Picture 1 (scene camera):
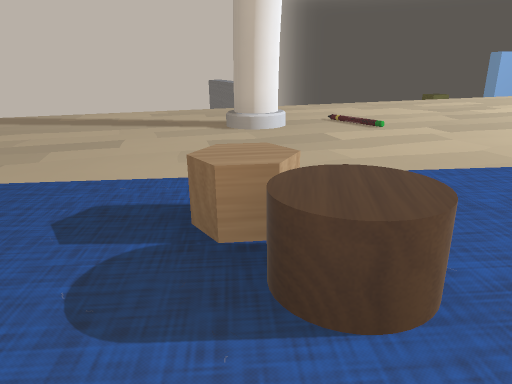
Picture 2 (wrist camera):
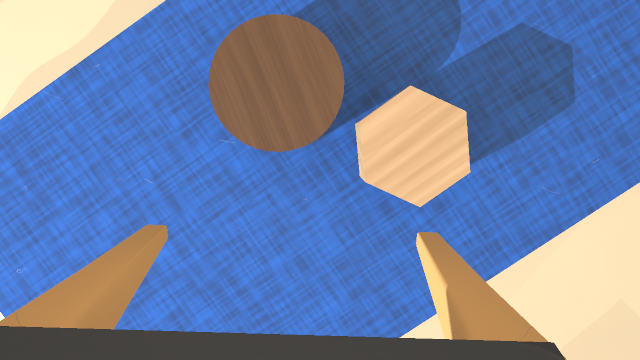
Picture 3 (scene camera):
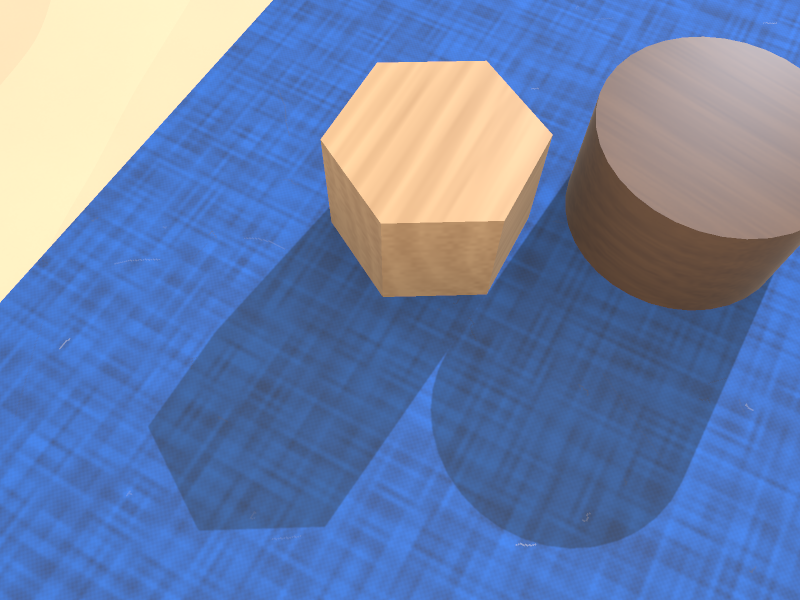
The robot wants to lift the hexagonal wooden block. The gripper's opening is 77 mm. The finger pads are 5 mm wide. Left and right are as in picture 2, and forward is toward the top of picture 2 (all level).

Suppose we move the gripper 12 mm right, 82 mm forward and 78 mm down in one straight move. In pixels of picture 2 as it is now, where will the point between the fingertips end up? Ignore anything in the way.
(330, 23)

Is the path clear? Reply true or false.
true

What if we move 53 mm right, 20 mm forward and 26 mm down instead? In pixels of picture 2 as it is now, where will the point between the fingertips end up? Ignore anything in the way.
(444, 167)

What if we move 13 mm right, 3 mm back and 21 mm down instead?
(334, 231)
